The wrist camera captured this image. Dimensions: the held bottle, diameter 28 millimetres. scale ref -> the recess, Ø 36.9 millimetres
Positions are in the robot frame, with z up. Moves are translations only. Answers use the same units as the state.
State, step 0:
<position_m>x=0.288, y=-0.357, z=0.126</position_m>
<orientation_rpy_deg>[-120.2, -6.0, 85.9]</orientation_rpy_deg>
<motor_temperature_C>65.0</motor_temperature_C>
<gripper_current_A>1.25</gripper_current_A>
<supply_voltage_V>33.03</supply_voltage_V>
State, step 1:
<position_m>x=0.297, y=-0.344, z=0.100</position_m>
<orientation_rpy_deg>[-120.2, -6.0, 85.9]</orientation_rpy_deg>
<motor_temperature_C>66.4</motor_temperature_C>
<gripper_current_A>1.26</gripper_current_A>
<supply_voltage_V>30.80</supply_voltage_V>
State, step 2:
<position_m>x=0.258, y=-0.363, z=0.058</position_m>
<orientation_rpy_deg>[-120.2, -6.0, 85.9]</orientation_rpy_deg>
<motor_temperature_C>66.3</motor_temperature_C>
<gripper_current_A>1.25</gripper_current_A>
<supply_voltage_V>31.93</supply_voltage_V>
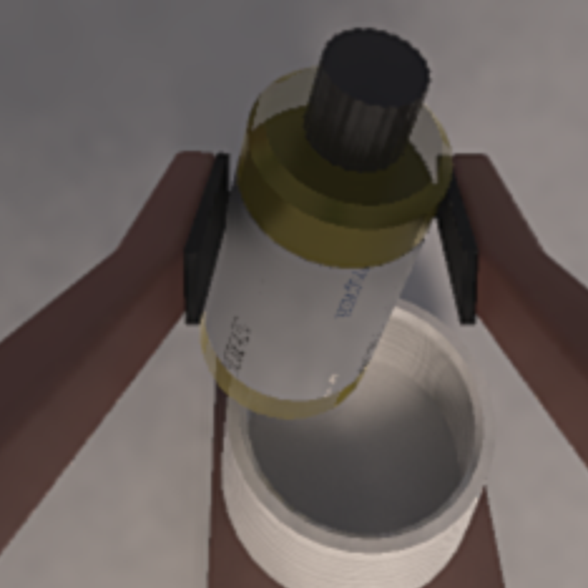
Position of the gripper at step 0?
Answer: x=0.288, y=-0.357, z=0.126

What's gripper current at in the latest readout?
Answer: 1.25 A

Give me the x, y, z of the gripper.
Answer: x=0.258, y=-0.363, z=0.058
